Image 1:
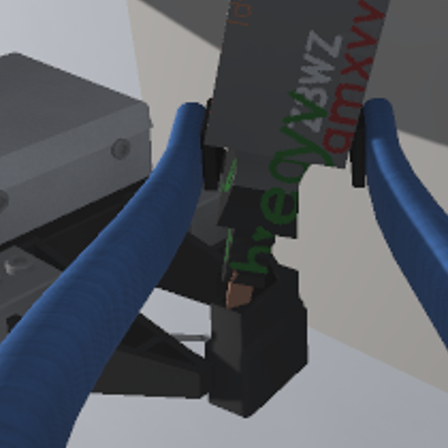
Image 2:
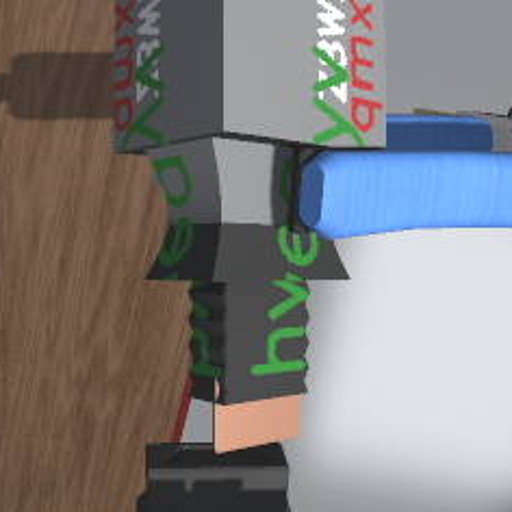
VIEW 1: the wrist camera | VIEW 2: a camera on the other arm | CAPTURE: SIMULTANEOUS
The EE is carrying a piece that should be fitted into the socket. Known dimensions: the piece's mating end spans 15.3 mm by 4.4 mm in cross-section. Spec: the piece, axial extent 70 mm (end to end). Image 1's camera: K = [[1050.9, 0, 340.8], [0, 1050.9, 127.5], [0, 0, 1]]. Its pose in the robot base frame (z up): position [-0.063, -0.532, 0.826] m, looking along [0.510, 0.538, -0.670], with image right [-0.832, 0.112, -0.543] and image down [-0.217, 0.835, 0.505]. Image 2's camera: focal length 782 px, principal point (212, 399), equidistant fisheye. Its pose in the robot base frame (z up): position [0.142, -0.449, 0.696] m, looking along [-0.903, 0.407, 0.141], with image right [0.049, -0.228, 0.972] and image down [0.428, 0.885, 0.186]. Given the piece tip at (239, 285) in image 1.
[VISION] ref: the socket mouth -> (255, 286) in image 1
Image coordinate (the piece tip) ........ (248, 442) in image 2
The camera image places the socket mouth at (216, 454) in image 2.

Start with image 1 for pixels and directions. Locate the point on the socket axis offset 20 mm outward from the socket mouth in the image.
(251, 194)
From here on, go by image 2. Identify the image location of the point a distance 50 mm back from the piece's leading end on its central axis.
(250, 71)
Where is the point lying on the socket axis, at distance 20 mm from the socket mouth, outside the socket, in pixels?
(222, 317)
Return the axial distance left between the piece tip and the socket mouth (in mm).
2.2 mm
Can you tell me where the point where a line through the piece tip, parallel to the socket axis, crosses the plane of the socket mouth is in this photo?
(247, 456)
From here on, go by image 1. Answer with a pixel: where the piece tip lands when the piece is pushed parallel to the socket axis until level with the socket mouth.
(240, 295)
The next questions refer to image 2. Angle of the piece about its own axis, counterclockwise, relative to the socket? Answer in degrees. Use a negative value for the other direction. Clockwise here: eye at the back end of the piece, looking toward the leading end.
33.3
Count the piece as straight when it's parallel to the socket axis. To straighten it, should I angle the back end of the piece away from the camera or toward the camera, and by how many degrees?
Toward the camera, 14.5 degrees
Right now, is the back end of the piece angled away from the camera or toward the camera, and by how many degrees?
Away from the camera, 14.5 degrees
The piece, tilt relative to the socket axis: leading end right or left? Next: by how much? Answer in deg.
Right, 2.4°
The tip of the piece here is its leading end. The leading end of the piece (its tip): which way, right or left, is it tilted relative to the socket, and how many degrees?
Right, 2.4°
